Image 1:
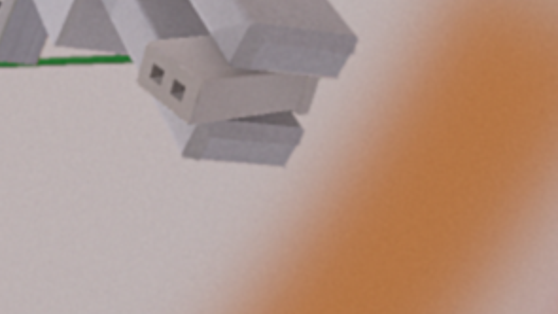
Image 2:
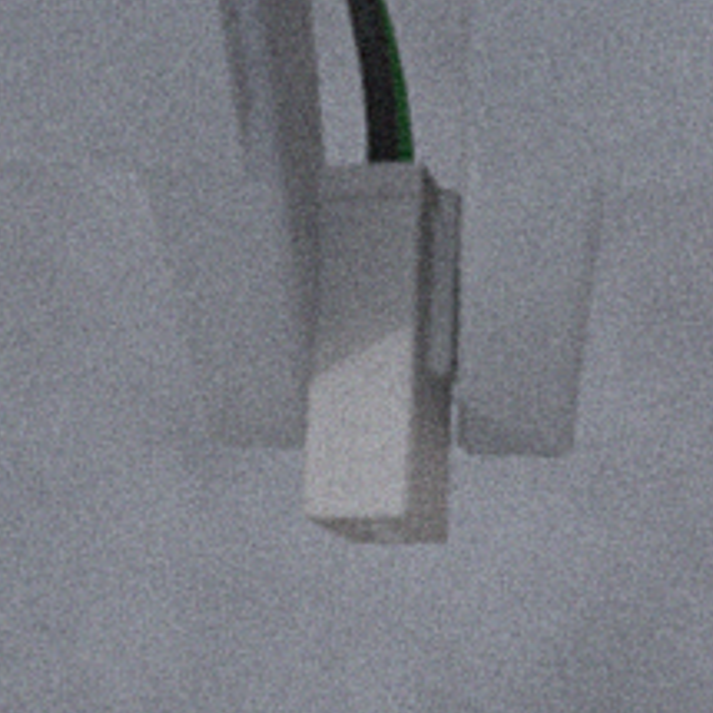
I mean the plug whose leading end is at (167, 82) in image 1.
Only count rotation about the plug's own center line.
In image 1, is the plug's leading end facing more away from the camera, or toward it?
Toward

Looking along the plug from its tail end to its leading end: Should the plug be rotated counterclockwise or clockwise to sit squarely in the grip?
Counterclockwise
